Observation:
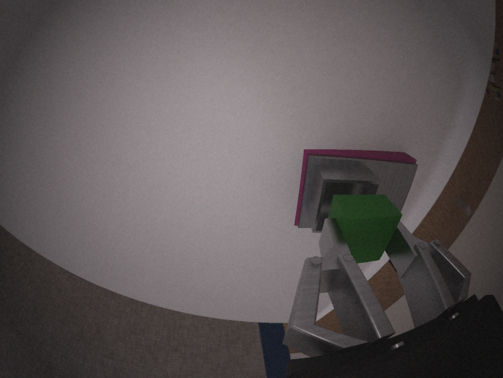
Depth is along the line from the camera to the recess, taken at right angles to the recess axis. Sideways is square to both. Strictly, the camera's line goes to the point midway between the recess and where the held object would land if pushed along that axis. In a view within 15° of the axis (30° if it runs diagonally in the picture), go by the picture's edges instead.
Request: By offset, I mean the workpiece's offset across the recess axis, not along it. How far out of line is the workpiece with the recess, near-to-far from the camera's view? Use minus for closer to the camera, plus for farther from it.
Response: +2 mm
